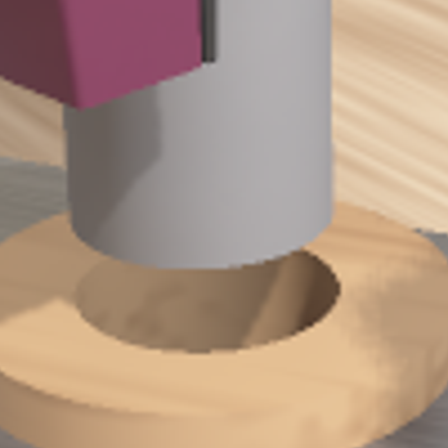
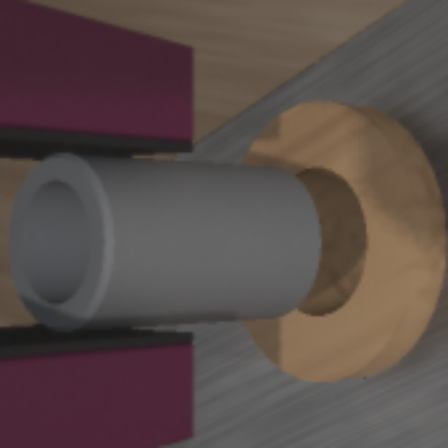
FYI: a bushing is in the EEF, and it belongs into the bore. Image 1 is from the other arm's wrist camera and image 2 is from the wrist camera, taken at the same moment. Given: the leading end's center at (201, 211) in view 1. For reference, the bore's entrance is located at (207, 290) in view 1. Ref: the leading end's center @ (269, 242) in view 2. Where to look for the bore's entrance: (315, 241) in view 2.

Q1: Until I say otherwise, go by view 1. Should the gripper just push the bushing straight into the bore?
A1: Yes. It's lined up and straight, so push it straight in.
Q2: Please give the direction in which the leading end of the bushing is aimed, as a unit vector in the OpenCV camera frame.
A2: [0.02, 0.93, 0.37]
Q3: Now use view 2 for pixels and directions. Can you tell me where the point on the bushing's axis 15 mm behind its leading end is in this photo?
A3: (111, 242)
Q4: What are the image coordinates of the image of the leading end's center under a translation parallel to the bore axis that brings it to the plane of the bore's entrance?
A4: (314, 242)
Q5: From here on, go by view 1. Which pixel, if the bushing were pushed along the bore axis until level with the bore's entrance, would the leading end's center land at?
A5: (204, 290)
